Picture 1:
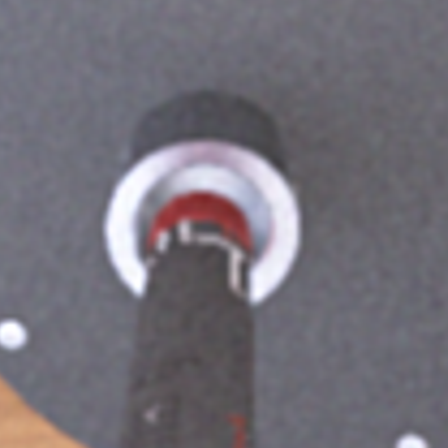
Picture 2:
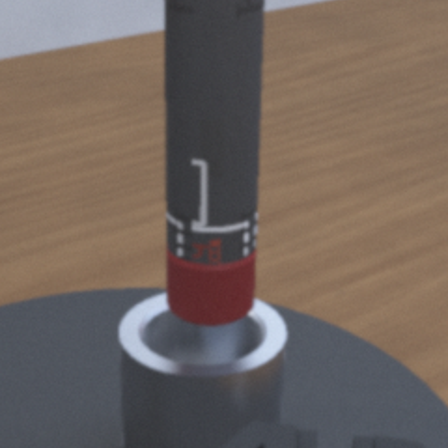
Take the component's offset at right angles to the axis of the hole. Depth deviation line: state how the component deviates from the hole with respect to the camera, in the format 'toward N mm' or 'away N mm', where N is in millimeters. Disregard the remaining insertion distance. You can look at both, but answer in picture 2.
toward 1.7 mm

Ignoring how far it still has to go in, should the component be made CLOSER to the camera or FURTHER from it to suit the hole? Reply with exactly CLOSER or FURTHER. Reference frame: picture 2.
FURTHER

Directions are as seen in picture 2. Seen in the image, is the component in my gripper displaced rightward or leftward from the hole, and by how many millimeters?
Rightward, 1.2 mm

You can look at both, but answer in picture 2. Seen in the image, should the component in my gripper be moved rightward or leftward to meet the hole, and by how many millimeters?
Leftward, 1.2 mm

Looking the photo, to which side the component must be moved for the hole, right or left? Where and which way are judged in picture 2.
Left
